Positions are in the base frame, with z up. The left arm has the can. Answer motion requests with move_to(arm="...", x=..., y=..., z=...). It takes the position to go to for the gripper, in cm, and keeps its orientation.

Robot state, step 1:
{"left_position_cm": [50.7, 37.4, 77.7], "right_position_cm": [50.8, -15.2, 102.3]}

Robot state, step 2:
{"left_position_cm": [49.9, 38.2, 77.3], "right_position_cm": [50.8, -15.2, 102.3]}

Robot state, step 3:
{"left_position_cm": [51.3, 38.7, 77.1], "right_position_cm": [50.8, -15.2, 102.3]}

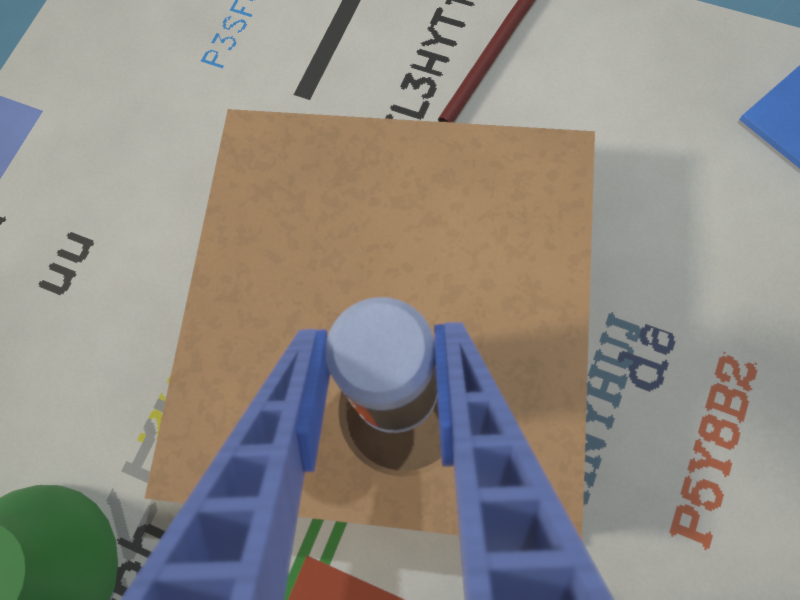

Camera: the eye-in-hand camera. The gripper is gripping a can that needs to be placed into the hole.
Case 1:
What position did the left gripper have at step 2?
[49.9, 38.2, 77.3]
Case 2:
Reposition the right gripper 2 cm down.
move_to(arm="right", x=50.8, y=-15.2, z=100.3)
